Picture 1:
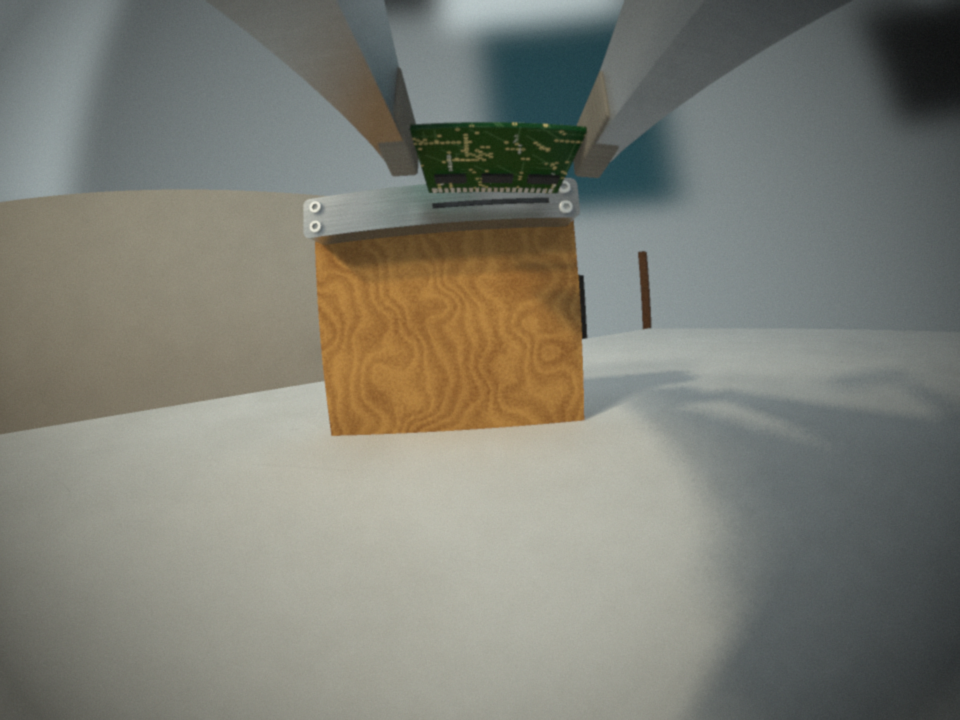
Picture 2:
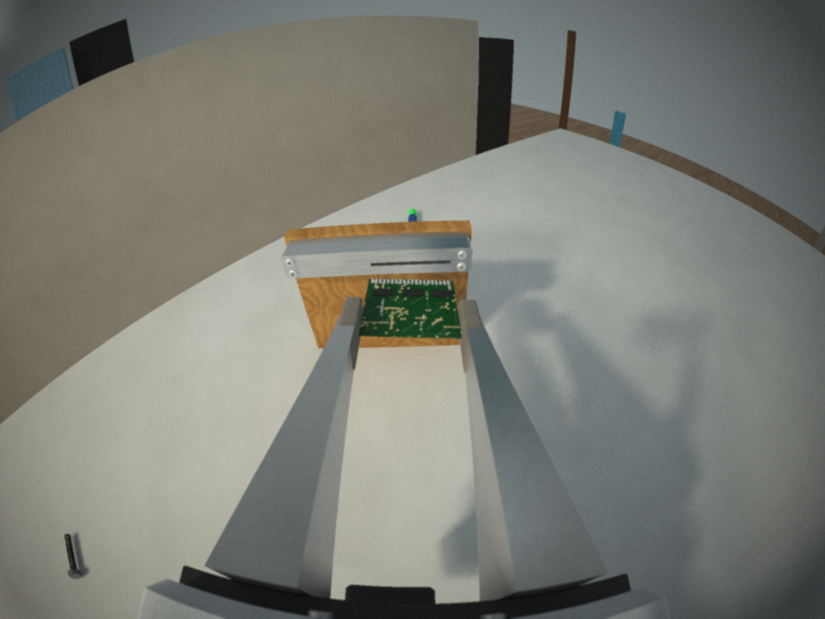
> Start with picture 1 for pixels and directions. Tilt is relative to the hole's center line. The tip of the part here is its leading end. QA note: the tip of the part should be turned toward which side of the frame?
Left
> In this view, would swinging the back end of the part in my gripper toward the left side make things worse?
Yes
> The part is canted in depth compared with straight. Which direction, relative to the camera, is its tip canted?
Toward the camera
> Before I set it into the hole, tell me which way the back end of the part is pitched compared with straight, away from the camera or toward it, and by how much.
Away from the camera by 5°
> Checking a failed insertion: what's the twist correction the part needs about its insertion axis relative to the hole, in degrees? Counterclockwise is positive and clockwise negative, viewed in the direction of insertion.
3°
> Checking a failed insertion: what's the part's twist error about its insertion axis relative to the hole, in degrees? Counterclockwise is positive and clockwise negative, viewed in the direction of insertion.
-3°
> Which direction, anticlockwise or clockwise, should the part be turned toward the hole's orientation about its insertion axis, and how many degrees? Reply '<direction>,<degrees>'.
anticlockwise,3
